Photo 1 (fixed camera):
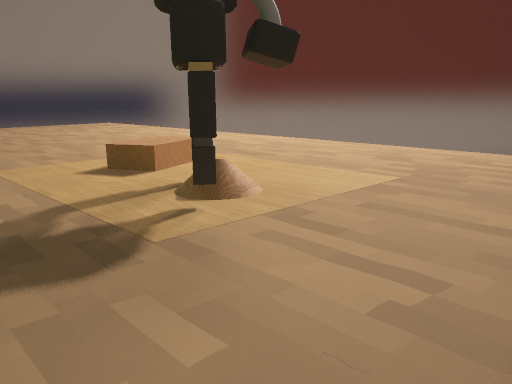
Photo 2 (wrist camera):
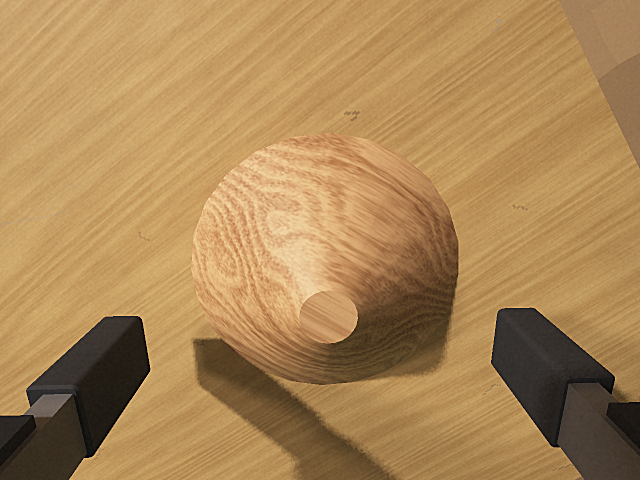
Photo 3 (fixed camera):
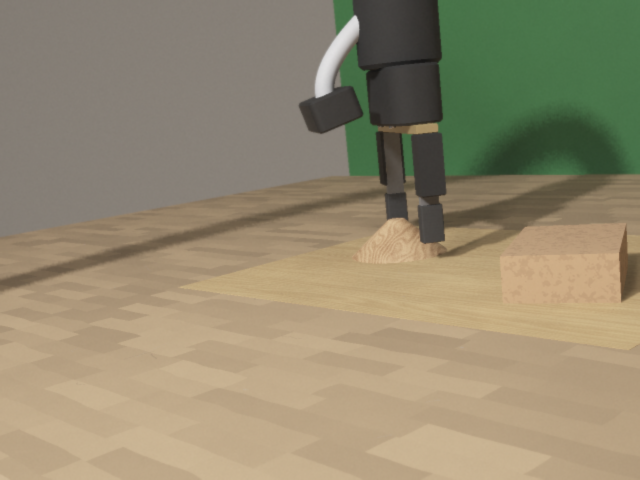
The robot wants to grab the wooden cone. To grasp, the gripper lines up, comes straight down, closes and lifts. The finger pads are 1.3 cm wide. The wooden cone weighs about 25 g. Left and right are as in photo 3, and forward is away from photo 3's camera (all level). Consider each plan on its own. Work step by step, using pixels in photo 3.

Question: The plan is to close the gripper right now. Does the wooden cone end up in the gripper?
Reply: Open fingertips: [399, 225] and [430, 240]
Their height above the table: 1.4 cm
Way in: clear.
The fingers overlap it by 1.1 cm from their tips.
They meet a corner or a slope.
That's too steep for friction to hold.
Answer: No.

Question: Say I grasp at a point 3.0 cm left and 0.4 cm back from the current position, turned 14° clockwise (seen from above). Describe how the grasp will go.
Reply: Open fingertips: [374, 247] and [375, 229]
Their height above the table: 1.4 cm
Way in: clear.
The fingers overlap it by 0.7 cm from their tips.
They meet a corner or a slope.
That's too steep for friction to hold.
Answer: It slips out of the fingers as they lift.
